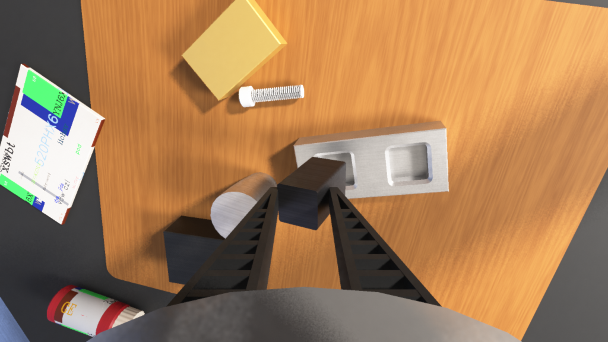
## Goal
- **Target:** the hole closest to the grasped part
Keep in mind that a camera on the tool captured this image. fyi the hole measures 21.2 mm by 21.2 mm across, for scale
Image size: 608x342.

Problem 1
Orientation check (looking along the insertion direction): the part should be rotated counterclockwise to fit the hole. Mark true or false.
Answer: True
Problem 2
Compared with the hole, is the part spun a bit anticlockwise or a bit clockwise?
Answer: clockwise
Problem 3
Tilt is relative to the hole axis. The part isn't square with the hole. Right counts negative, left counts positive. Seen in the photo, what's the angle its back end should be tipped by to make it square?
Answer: -14°
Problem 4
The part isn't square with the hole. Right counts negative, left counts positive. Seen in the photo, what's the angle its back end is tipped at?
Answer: 14°
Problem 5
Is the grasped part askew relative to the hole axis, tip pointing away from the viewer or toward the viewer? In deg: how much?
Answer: 7 degrees toward
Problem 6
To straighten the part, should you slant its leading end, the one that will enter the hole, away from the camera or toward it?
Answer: away
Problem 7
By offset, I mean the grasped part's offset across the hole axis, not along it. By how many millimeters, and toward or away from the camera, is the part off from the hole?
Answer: 6.0 mm toward the camera.
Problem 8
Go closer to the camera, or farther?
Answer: Farther.
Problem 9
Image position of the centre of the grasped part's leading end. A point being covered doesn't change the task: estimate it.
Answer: (328, 176)
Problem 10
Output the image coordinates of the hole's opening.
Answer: (335, 171)
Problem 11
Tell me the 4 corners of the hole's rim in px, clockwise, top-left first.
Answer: (315, 157), (350, 153), (354, 186), (320, 189)
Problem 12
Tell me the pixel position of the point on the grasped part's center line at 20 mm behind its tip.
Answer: (312, 192)
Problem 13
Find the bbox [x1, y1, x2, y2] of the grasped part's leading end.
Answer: [310, 156, 346, 196]
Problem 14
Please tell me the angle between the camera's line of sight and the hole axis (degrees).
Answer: 22
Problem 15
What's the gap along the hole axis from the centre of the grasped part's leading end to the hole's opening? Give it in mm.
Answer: 24.6 mm
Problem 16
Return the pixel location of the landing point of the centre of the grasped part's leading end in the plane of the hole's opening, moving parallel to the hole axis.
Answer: (333, 161)
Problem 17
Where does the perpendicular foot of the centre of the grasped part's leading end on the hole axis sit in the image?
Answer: (330, 187)
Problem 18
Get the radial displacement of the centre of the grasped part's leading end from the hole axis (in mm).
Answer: 6.7
